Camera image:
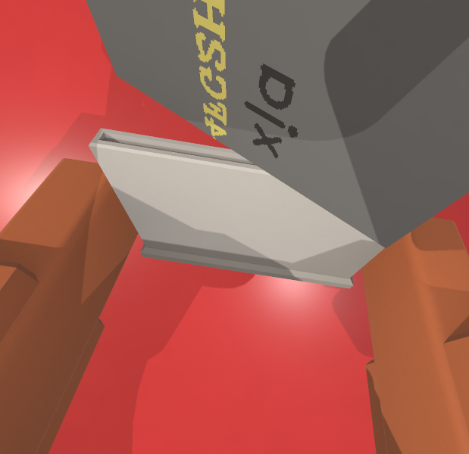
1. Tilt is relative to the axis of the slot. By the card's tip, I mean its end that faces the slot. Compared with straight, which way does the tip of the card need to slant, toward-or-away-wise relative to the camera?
Toward the camera

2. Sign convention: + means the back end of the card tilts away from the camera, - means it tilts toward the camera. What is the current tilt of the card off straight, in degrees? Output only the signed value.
-5

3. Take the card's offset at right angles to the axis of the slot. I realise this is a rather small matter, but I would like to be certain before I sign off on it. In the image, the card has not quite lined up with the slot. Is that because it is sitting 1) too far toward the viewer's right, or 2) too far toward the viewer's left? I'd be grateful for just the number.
2

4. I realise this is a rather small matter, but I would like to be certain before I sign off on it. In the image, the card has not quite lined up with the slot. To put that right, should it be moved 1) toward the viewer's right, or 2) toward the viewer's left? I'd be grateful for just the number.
1

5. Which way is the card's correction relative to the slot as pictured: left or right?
Right

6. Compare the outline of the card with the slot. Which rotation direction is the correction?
Counterclockwise

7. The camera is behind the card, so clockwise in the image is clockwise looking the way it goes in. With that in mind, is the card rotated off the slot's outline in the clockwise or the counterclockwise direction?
It's rotated off in the clockwise direction.

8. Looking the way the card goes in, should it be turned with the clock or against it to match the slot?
Against it
